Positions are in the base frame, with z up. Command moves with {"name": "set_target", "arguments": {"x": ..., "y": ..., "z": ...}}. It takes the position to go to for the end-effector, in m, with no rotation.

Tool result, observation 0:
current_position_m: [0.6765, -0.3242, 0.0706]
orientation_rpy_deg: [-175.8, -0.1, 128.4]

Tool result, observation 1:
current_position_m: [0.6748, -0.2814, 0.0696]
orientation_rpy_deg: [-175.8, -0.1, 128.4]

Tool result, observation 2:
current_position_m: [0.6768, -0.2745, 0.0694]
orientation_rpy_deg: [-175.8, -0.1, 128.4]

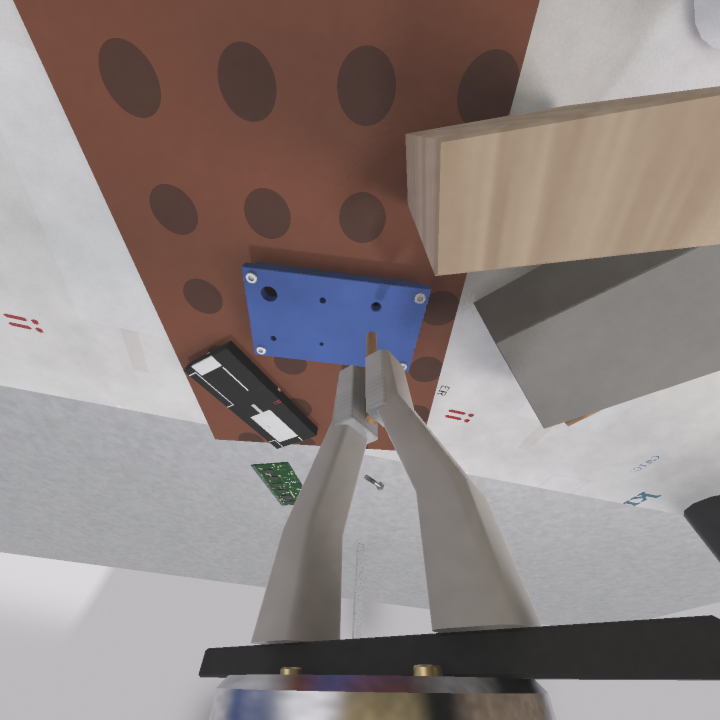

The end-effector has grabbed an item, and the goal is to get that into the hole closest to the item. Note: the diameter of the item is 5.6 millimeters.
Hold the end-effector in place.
{"name": "set_target", "arguments": {"x": 0.6768, "y": -0.2745, "z": 0.0694}}
